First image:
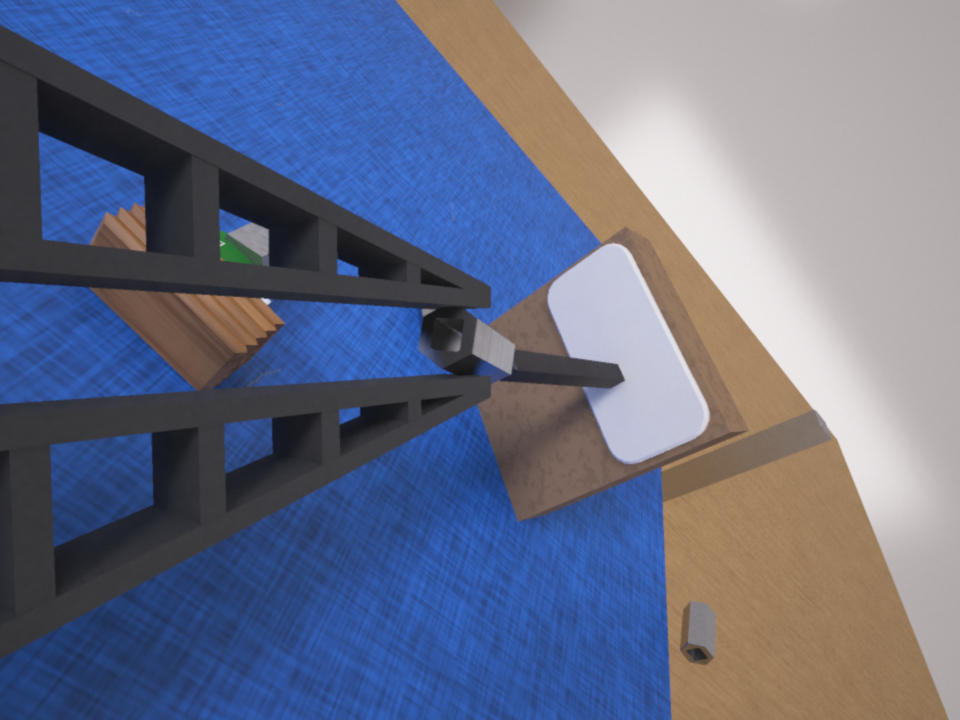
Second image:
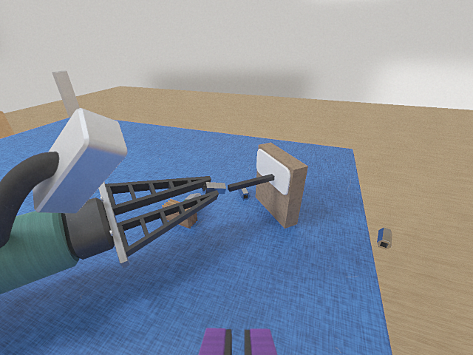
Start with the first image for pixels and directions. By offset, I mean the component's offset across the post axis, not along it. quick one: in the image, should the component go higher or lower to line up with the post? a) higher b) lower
b

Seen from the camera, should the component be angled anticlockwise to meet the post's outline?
Yes

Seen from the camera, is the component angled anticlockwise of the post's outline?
No

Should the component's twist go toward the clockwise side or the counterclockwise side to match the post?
counterclockwise

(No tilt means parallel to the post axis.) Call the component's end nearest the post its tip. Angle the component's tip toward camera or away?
toward

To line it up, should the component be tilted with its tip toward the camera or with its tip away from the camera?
Tilt it 16° with its tip toward the camera.

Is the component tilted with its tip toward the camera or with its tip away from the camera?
It's tilted 16° with its tip away from the camera.

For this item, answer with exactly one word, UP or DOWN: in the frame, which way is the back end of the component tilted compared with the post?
UP

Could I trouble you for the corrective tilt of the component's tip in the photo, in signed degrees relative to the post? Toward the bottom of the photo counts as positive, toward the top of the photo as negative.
-9°

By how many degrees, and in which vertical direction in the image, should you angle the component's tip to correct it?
9° up
